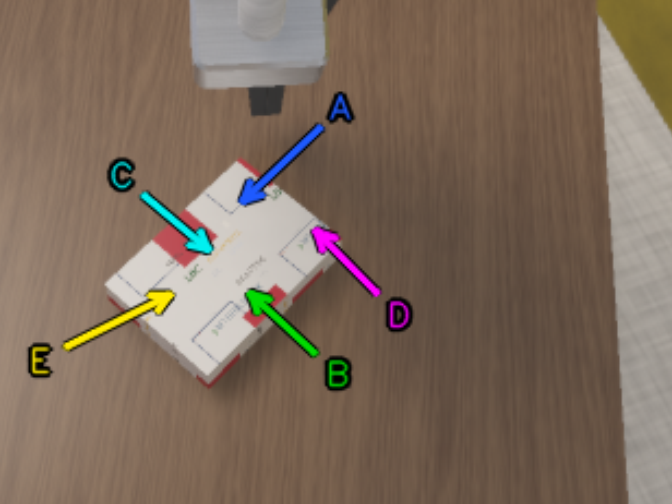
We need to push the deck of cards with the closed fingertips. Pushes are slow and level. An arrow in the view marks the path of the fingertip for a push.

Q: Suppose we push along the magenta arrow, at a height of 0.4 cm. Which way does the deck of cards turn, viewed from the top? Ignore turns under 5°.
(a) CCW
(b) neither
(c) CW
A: a
